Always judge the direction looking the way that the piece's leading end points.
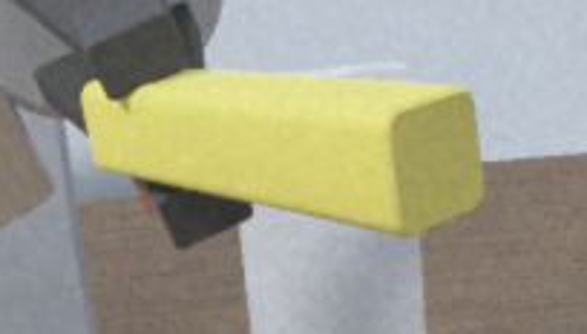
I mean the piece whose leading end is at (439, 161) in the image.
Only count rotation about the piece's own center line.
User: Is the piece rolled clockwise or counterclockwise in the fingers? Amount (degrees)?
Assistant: Counterclockwise, 17°
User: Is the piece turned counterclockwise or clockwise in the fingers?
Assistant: Counterclockwise
